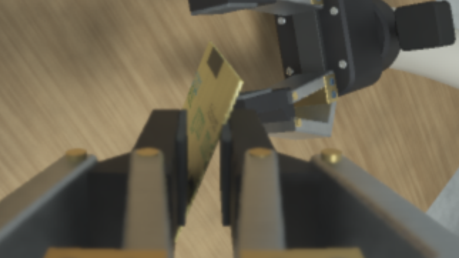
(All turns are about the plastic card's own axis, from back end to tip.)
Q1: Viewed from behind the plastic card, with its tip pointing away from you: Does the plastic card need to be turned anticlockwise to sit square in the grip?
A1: Yes
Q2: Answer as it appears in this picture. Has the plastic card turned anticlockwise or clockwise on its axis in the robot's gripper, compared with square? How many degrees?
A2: 22 degrees clockwise
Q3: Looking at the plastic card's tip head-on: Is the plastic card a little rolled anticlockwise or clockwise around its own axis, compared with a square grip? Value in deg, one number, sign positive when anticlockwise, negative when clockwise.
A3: 22
